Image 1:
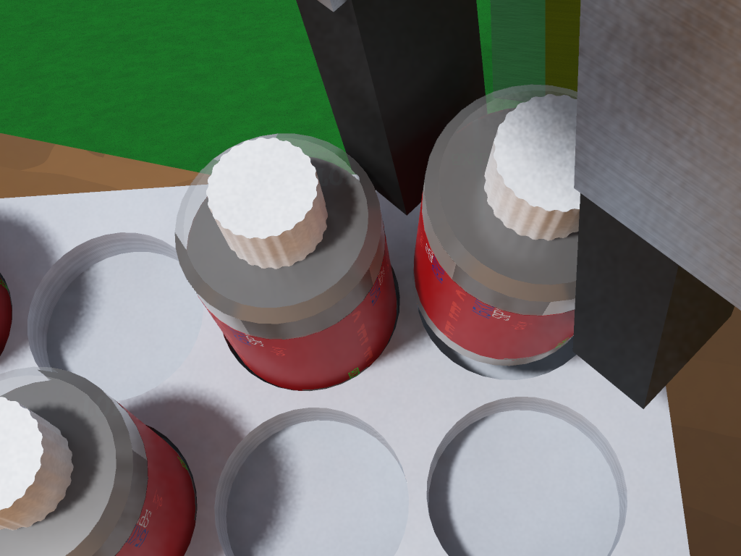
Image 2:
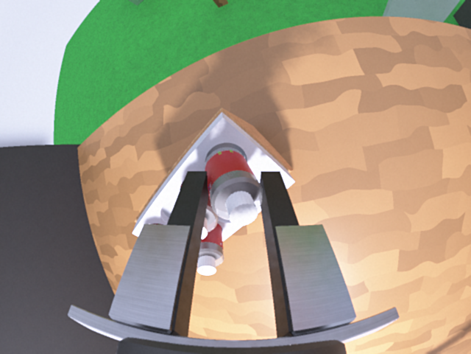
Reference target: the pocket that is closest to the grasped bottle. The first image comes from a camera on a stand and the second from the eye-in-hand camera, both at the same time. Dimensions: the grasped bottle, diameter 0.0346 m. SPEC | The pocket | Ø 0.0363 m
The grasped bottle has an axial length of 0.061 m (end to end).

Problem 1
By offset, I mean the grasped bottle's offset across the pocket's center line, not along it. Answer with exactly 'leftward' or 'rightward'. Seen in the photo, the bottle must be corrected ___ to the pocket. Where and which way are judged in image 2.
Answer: rightward

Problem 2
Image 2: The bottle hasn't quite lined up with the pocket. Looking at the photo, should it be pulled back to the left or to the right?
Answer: It should be pulled back to the right.

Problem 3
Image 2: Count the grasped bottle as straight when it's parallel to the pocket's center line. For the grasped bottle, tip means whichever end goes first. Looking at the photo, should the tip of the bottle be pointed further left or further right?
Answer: It should be pointed further right.
